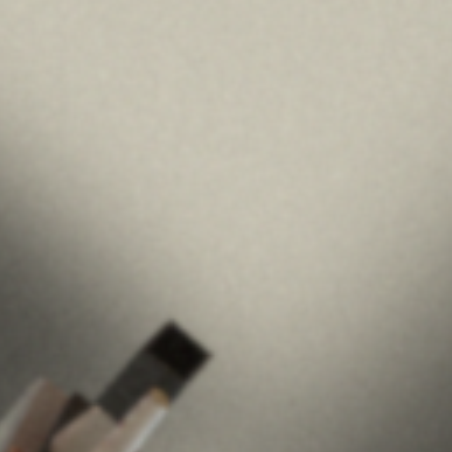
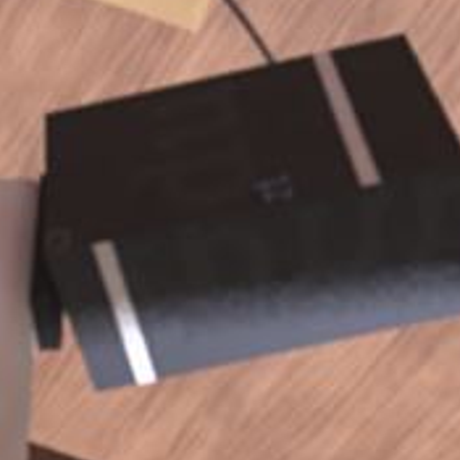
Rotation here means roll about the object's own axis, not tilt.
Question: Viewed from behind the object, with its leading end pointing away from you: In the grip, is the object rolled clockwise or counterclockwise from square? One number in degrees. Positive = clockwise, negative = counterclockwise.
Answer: -8
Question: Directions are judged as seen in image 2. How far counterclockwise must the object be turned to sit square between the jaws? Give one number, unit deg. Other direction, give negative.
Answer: -8
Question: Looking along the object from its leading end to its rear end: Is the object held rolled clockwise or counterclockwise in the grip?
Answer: clockwise
